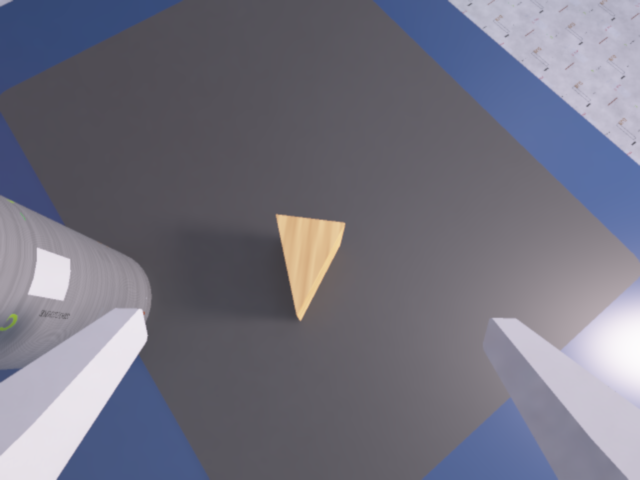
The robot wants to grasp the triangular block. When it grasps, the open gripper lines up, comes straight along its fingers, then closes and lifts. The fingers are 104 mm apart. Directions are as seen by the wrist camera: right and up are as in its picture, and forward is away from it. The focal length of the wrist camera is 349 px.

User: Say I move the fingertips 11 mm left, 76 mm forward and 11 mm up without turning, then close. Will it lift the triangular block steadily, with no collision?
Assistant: Yes.

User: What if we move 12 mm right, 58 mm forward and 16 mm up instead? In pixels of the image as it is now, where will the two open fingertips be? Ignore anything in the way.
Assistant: (232, 259) and (452, 265)

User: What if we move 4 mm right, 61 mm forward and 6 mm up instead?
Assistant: (217, 279) and (434, 285)
